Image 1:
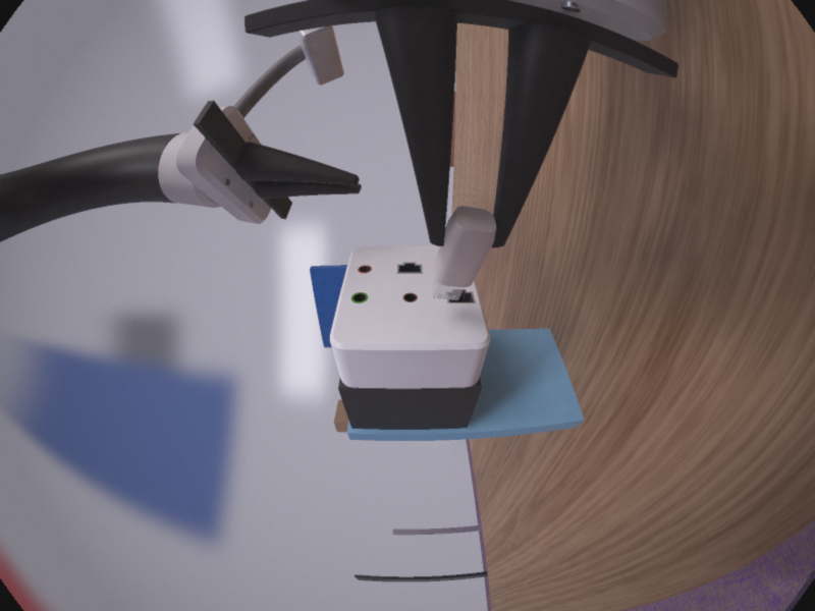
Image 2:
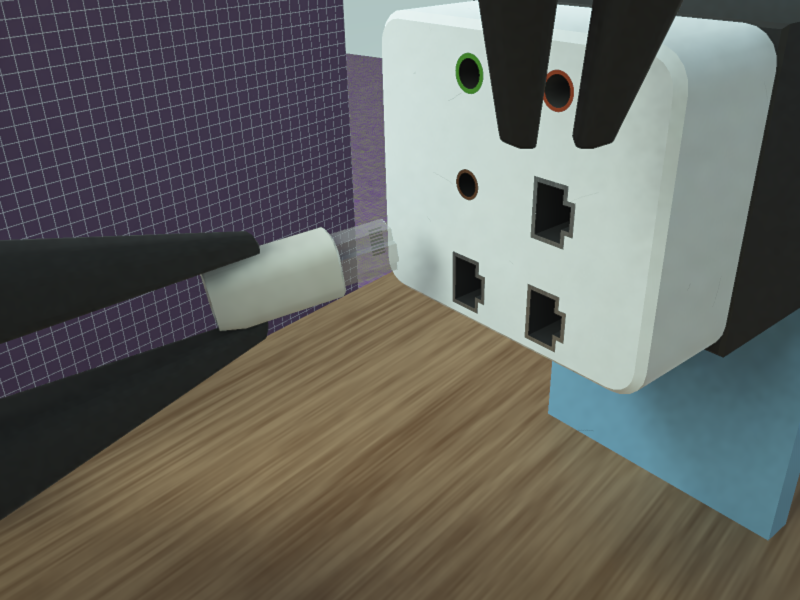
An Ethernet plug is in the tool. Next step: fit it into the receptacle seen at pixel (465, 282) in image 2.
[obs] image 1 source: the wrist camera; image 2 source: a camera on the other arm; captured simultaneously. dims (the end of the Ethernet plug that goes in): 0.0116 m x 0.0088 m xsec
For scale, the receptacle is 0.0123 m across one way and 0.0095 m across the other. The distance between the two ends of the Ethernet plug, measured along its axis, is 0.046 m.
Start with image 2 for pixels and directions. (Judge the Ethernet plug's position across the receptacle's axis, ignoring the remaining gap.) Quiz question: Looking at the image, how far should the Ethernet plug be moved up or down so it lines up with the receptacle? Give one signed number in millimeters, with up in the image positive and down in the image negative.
-15.8 mm

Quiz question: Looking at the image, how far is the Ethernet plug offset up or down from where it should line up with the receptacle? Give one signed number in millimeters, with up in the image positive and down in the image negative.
+15.8 mm

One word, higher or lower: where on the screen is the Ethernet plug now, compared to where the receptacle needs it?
higher

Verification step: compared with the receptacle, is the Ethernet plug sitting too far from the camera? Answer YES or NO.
YES

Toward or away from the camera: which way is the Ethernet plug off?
Away from the camera

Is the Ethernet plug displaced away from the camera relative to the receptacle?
Yes

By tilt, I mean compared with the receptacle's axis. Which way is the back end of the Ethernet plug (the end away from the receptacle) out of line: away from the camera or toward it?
Away from the camera

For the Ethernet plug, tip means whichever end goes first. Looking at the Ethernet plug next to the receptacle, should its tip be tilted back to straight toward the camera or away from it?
Its tip should be tilted back away from the camera.

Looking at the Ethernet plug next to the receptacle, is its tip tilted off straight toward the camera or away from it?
Its tip is tilted off toward the camera.
